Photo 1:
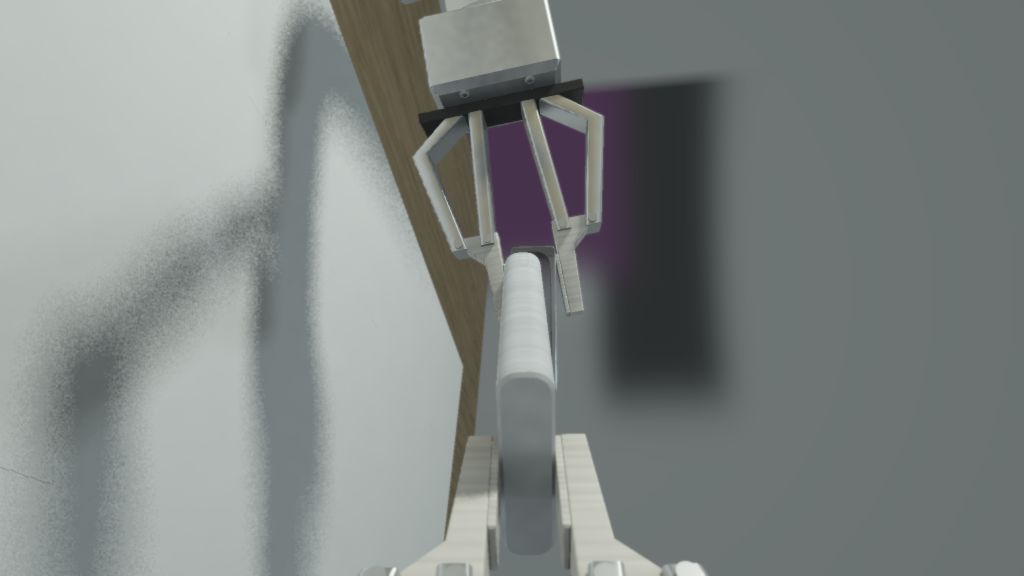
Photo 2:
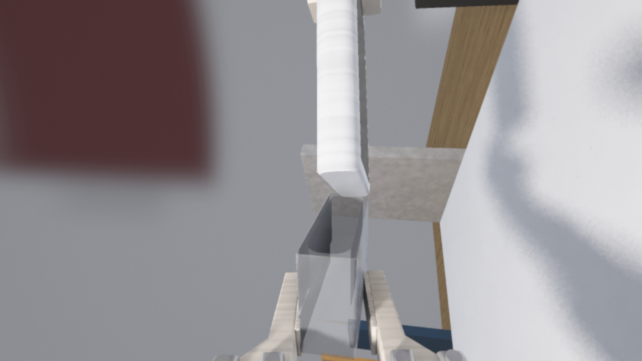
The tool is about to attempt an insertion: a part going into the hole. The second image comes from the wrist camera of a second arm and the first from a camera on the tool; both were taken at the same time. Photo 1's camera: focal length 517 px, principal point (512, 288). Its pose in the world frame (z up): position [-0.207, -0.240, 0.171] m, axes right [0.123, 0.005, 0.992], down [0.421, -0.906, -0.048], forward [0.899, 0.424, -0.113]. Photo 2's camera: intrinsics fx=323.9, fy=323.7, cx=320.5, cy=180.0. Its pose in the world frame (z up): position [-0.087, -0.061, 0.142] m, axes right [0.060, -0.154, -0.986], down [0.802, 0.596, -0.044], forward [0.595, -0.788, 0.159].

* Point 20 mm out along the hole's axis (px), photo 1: (530, 318)
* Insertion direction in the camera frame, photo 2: [0.02, 0.96, 0.27]
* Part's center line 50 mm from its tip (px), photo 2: (345, 70)

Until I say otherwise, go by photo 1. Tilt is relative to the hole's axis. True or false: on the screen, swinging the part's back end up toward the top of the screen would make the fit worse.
False
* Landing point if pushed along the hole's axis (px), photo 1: (526, 319)
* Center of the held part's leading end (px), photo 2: (348, 186)
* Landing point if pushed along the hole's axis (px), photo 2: (347, 217)
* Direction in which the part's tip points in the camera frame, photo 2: [0.00, 0.98, -0.19]
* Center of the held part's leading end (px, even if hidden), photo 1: (523, 319)

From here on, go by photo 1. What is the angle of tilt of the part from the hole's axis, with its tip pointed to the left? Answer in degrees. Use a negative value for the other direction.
4.4

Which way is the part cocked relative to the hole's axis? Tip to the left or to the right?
Left
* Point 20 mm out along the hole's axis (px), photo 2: (339, 169)
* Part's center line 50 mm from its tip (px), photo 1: (525, 386)
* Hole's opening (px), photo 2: (339, 217)

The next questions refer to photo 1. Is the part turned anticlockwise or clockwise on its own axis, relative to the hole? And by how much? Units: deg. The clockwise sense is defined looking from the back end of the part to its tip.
Anticlockwise, 0.1°
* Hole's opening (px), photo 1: (533, 318)
